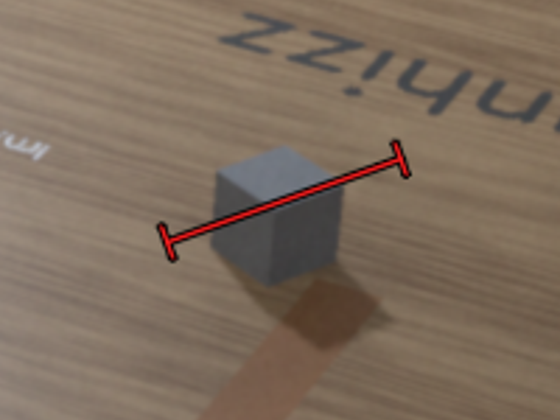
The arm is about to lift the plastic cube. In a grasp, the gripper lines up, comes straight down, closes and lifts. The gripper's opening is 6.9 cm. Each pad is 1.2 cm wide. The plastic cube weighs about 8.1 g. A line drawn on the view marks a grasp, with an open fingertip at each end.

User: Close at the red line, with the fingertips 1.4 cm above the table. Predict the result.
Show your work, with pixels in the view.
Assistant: Open fingertips: (167, 242) and (400, 159)
Way in: clear.
The fingers overlap it by 0.7 cm from their tips.
Width at the pads: 2.0 cm
Once gripped, the pads press on it head-on.
Weight: about 8.1 g
Center of mass: (276, 216), 0.0 cm horizontally from the middle of where it's gripped
The pads can hold that.
Answer: It's held firmly, and lifts cleanly.
